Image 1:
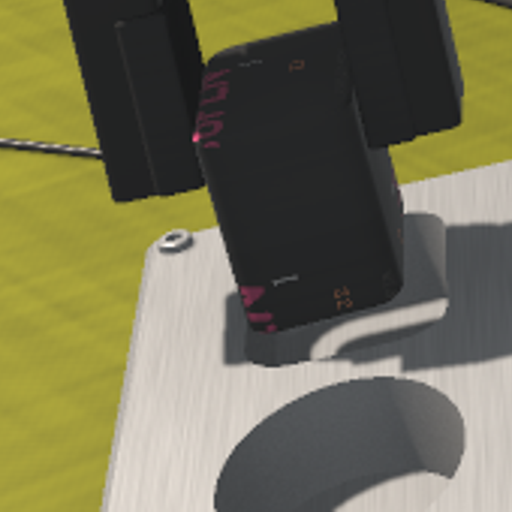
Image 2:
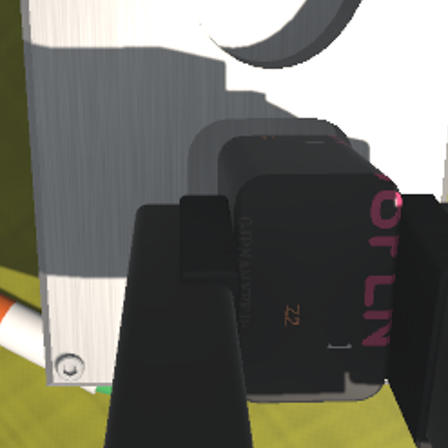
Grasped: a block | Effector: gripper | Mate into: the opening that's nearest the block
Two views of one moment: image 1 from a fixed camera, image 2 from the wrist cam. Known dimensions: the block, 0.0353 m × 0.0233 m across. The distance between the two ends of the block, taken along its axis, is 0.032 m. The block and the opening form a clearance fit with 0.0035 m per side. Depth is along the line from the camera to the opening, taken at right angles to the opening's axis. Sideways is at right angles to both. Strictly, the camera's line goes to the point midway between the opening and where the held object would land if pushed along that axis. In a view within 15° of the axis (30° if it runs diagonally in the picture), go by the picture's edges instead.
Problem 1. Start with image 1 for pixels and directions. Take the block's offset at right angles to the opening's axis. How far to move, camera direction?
1 mm away from the camera.
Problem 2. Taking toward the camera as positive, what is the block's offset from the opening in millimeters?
1 mm
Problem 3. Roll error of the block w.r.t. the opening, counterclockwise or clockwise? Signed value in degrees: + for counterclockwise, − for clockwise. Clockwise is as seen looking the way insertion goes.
0
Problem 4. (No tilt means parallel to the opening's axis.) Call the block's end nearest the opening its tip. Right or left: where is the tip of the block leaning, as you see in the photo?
right
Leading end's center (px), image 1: (329, 267)
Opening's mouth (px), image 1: (347, 286)
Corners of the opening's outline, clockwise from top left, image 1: (255, 247), (444, 203), (447, 329), (241, 376)
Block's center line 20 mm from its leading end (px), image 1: (295, 148)
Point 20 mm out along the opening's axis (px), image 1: (317, 168)
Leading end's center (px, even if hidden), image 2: (280, 230)
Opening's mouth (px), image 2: (268, 230)
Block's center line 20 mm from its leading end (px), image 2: (300, 268)
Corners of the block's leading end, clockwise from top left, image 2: (222, 139), (345, 138), (334, 315), (220, 317)
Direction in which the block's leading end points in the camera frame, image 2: [-0.03, -0.31, 0.95]
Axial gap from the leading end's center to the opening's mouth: 4 mm
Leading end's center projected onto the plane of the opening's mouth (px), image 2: (277, 223)
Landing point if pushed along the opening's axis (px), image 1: (336, 293)
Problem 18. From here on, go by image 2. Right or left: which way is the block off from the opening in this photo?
It's off to the right.
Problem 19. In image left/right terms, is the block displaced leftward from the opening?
No
